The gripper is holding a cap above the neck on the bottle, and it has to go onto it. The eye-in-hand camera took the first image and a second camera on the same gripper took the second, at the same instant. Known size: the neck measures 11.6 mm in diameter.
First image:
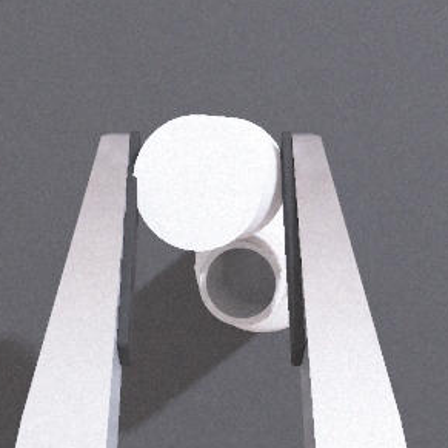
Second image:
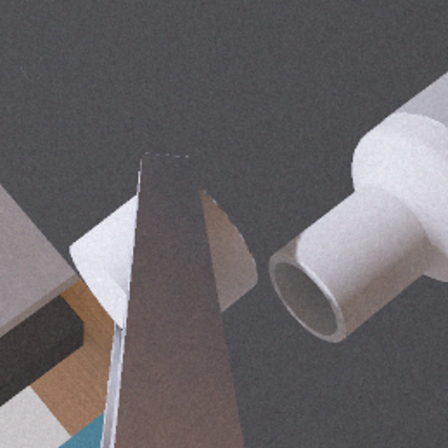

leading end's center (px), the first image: (228, 178)
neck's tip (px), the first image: (240, 283)
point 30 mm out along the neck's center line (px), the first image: (192, 326)
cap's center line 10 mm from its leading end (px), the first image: (205, 181)
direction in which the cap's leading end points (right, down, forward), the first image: [0.29, -0.04, 0.96]
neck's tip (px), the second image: (304, 299)
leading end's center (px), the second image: (211, 228)
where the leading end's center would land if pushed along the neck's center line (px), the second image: (217, 223)
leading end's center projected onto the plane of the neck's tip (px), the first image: (229, 178)
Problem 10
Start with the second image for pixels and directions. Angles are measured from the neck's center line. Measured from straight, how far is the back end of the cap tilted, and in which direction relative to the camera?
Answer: 5°, away from the camera
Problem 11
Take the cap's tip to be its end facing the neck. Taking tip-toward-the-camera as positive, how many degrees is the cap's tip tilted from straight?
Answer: 5 degrees
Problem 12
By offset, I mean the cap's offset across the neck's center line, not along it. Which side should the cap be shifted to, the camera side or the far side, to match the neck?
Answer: The camera side, 7 mm.
